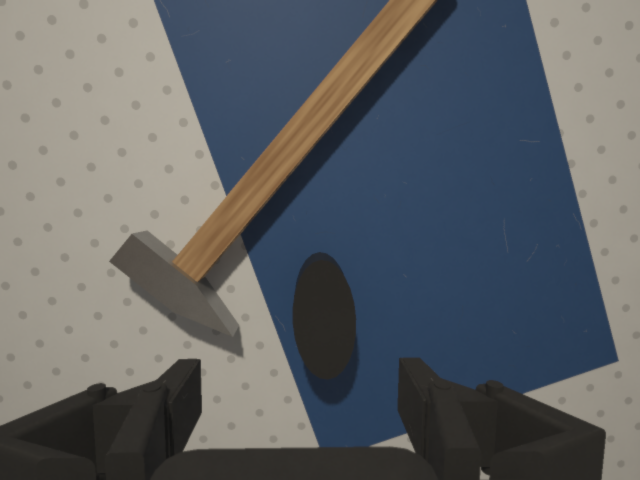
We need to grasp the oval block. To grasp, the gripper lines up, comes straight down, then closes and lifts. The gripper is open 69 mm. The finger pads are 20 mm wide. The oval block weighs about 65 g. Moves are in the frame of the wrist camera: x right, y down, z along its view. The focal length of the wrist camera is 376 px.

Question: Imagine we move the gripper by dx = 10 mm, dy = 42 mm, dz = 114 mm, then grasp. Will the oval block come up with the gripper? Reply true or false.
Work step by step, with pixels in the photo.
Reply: Open fingertips: (271, 382) and (377, 381)
Their height above the table: 18 mm
Way in: clear.
The fingers overlap it by 15 mm from their tips.
They only catch its edge, so the first finger pushes it aside.
Answer: false
